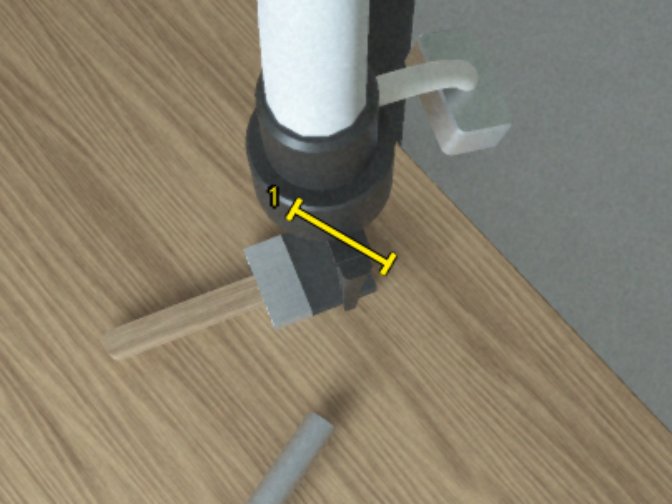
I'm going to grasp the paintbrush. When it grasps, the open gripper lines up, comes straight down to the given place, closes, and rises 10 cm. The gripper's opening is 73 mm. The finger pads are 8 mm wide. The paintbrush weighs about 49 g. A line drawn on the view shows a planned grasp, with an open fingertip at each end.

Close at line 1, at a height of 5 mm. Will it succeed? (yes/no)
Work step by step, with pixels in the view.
Open fingertips: (294, 209) and (388, 264)
Way in: clear.
The fingers overlap it by 7 mm from their tips.
They meet a corner or a slope.
That's too steep for friction to hold.
Answer: no
